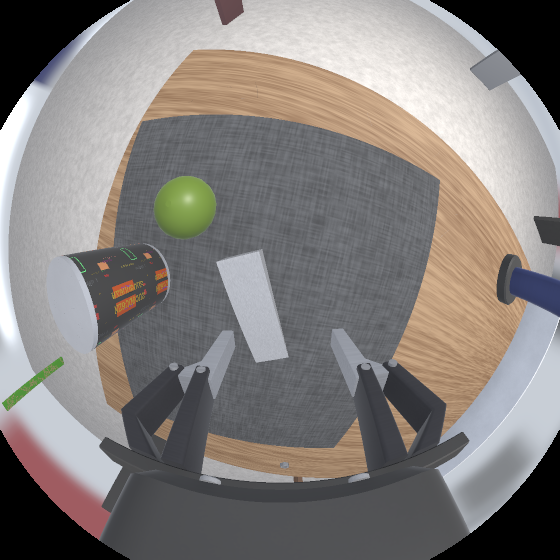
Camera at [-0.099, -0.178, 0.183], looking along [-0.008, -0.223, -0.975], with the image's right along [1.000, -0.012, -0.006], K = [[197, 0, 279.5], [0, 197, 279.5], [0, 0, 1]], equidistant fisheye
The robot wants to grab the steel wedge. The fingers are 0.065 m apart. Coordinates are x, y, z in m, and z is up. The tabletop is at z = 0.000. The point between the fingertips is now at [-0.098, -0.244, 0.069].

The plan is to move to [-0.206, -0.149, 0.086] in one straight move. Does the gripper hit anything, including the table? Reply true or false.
false

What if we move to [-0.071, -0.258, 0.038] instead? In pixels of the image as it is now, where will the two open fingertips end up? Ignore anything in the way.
[275, 335] and [351, 332]

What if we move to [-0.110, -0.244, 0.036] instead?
[229, 319] and [308, 319]

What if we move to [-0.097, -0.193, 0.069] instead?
[230, 263] and [339, 261]

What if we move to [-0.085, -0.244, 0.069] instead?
[253, 339] and [349, 336]
